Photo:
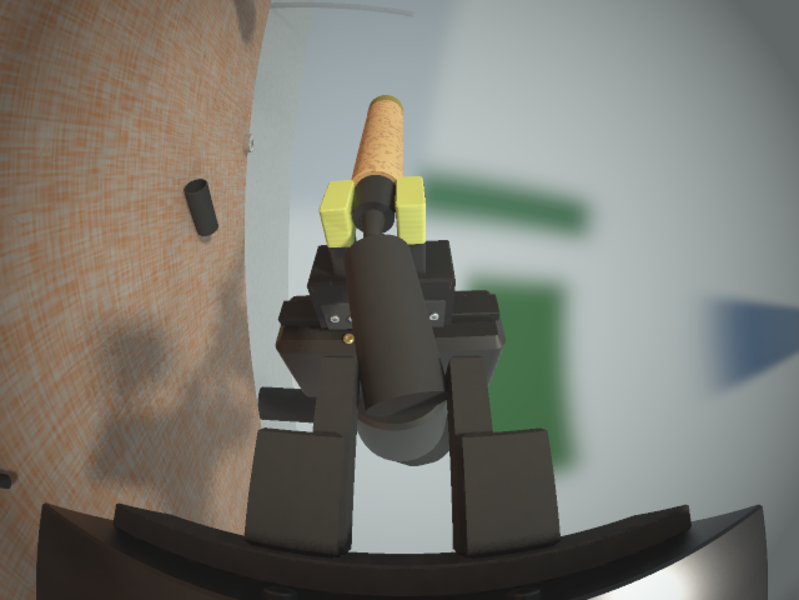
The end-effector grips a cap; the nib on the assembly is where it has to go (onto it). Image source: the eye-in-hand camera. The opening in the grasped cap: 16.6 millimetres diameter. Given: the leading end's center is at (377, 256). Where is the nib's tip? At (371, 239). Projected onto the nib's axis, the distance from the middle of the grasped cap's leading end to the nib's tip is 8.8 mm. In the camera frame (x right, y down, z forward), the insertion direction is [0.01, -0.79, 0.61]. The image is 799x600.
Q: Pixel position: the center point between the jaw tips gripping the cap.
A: (402, 363)
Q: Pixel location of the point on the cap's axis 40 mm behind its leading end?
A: (405, 391)
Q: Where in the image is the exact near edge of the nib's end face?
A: (371, 234)
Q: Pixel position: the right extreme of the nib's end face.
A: (378, 240)
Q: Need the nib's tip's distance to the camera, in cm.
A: 10.3 cm
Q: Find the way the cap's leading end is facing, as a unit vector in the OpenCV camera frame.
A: [-0.20, -0.84, 0.51]
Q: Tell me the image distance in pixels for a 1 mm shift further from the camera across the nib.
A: 2.4
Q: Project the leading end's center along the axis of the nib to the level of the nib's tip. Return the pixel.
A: (378, 236)
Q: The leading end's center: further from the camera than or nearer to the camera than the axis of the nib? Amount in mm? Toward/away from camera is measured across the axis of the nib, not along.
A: Nearer, 1.6 mm
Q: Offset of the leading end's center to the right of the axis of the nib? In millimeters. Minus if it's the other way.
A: 2.1
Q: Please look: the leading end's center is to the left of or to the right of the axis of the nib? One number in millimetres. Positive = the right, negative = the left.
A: 2.1
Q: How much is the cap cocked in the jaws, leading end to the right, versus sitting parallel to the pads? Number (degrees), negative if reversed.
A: -12
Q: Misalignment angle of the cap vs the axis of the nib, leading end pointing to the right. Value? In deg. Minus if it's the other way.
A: -12
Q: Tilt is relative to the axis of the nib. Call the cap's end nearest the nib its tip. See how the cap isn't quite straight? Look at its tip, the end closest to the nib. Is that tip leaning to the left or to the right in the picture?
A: Left
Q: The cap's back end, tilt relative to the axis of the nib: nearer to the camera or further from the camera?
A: Further
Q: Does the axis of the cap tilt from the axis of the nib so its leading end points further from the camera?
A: No
